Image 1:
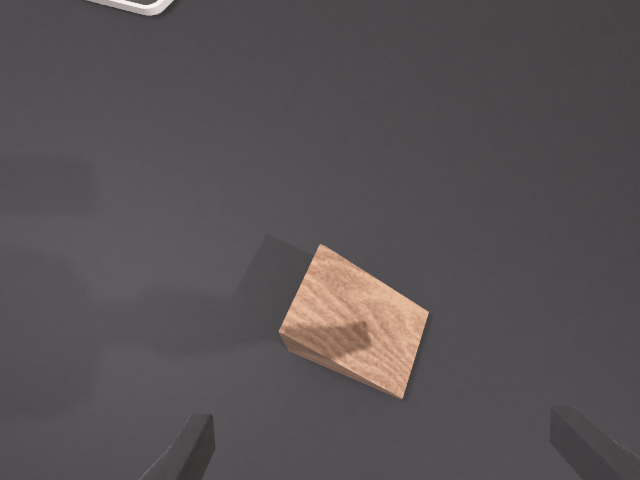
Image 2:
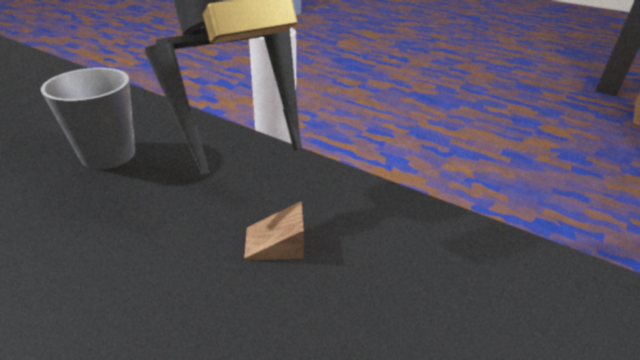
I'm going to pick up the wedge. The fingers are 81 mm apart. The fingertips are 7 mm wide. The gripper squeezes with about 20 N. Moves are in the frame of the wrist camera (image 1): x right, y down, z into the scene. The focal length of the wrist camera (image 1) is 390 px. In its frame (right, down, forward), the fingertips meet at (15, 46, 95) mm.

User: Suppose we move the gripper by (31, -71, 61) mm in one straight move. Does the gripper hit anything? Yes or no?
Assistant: No

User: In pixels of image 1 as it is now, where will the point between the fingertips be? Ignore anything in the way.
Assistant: (435, 176)

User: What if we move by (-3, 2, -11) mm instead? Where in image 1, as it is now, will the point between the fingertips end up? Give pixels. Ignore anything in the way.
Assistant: (374, 462)

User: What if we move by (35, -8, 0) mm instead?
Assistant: (523, 394)

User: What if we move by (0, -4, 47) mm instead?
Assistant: (360, 356)

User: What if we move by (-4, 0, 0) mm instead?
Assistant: (361, 427)
